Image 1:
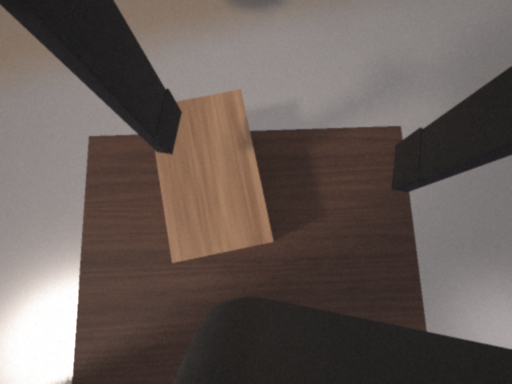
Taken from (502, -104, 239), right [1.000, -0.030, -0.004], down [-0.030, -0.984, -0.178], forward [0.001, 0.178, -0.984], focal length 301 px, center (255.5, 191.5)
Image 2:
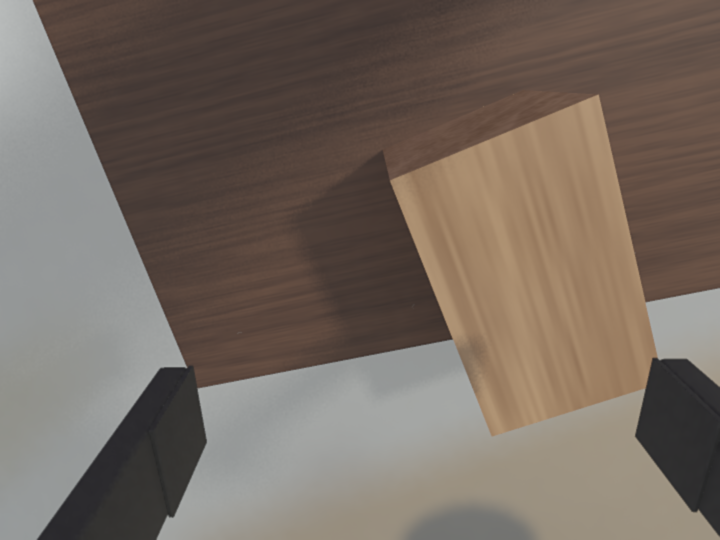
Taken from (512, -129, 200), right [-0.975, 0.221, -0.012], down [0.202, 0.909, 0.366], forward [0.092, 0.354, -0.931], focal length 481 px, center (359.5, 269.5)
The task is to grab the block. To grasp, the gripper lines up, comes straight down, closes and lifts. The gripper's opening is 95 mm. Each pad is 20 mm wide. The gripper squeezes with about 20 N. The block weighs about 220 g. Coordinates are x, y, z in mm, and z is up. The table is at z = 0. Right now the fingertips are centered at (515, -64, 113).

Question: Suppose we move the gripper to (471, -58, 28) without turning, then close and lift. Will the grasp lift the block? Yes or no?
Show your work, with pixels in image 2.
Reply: Open fingertips: (387, 254) and (641, 248)
Their height above the table: 28 mm
Way in: clear.
The fingers overlap it by 37 mm from their tips.
Width at the pads: 69 mm
Once gripped, the pads press on it about 20° from head-on.
Weight: about 220 g
Center of mass: (508, 253), 1 mm horizontally from the middle of where it's gripped
The pads can hold that.
Answer: Yes

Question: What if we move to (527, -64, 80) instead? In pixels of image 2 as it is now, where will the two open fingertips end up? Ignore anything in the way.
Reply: (198, 338) and (534, 332)

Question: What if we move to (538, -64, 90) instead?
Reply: (146, 365) and (503, 359)

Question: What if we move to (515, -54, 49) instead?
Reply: (267, 311) and (541, 306)
